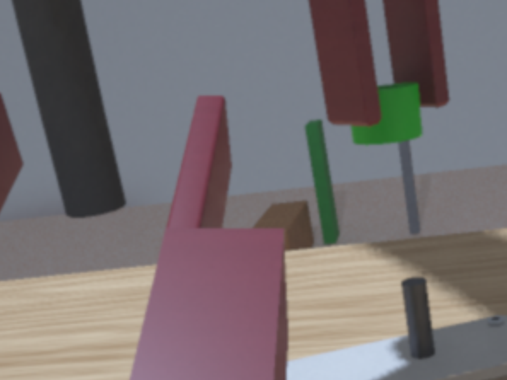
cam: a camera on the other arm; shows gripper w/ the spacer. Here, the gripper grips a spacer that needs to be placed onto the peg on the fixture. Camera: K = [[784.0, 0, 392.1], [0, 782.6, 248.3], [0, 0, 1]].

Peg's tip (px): [413, 281]
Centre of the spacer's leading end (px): [387, 139]
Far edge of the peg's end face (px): [413, 277]
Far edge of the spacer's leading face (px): [387, 134]
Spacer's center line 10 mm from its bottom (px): [382, 95]
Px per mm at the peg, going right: 4.1
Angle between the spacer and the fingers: 2 deg
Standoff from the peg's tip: 35 mm
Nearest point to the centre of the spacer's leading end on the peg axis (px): [395, 139]
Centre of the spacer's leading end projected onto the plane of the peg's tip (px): [406, 279]
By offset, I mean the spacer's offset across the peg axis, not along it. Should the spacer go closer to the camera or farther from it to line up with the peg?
Closer
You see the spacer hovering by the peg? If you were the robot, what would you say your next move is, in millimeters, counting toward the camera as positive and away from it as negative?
+2 mm
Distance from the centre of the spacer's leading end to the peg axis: 3 mm
